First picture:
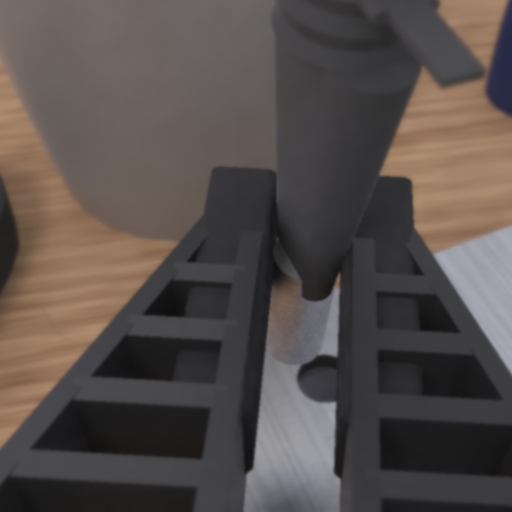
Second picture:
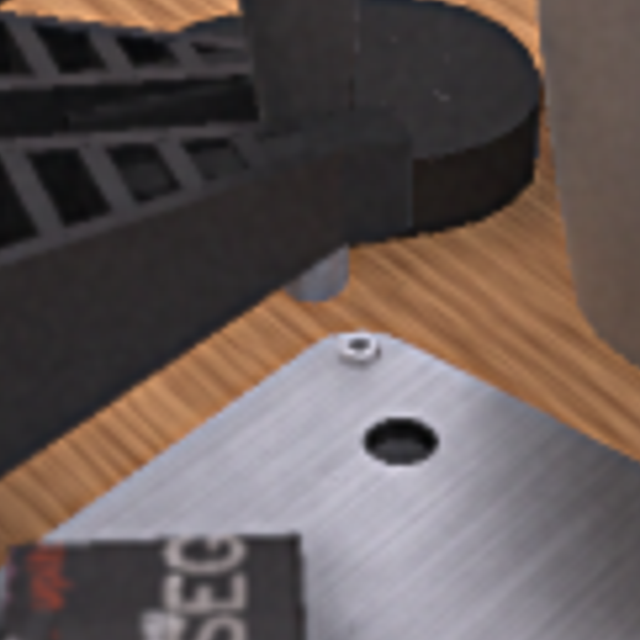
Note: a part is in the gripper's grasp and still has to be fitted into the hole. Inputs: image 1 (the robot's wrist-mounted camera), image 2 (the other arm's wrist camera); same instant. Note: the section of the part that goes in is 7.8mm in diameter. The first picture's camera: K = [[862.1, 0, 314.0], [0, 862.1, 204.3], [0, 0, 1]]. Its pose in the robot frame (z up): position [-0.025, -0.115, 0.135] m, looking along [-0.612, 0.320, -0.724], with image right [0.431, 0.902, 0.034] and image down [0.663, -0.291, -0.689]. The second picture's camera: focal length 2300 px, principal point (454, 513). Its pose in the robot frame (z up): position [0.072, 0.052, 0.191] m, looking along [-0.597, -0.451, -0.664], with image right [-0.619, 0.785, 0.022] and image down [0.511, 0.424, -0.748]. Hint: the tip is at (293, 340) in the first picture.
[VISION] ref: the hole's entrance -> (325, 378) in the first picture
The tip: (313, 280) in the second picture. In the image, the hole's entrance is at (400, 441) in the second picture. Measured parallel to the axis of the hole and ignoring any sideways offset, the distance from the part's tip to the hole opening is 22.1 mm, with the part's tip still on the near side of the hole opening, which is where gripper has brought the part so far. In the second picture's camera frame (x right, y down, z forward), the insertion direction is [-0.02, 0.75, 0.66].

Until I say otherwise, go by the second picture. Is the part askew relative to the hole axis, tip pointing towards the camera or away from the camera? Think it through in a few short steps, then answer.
Tip at (313, 280)
30 mm back along its center line: (304, 55)
If it were straight, that would be at (308, 41)
The difference has a component of 12.9 px towards the camera
At about 5.05 px/mm, that's 12.9 / 5.05 = 2.6 mm
Its top leans asin(2.6 / 30) = 5° that way, so its tip points away from the camera
So: away
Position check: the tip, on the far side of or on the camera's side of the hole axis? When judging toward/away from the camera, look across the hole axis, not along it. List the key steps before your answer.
The second picture: tip at (313, 280), hole at (400, 441)
The first picture: tip at (293, 340), hole at (325, 378)
Let g be the gap along the axis, d the offset away from the second picture's camera, and s the offset to the right in the second picture
s ≈ -9.7 mm
In the second picture it looks 17.7 mm out along the axis: 0.77 g + 0.64 d + 0.02 s = 17.7
In the first picture it looks -4.6 mm across the axis (right is positive): -0.94 d + 0.34 s = -4.6
Solving: g = 22.1 mm, d = 1.4 mm
So: far side
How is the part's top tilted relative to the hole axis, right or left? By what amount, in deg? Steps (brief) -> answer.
Tip at (313, 280)
30 mm back along its center line: (304, 55)
If it were straight, that would be at (308, 41)
The difference has a component of 3.7 px left
At about 9.86 px/mm, that's 3.7 / 9.86 = 0.4 mm
Its top leans asin(0.4 / 30) = 1° that way, so its tip points right
So: left, 1°
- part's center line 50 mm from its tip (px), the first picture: (343, 33)
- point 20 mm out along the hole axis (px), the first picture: (331, 300)
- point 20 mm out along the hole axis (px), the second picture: (402, 303)
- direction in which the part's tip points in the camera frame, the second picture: [-0.01, 0.69, 0.73]
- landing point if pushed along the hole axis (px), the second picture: (317, 434)
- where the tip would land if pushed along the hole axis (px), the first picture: (290, 425)
